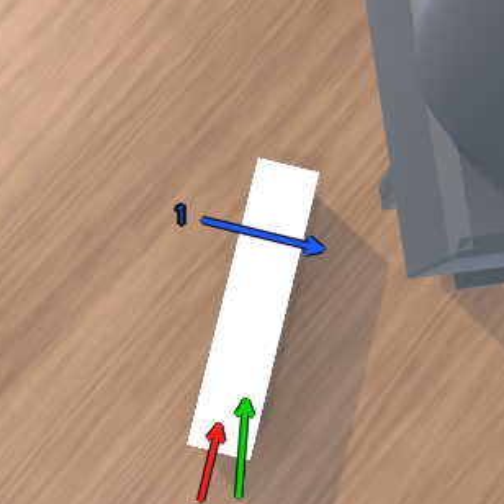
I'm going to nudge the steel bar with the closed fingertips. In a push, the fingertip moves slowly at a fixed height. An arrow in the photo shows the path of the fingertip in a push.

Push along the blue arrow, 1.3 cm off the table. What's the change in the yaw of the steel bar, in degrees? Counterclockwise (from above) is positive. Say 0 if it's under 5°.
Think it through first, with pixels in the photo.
The push goes from [203, 220] to [321, 248].
In the photo, it goes mostly right.
The center of mass is at [252, 309].
The push's line passes above the center of mass.
Pushing right, above the center of mass, turns it clockwise.
Answer: -36
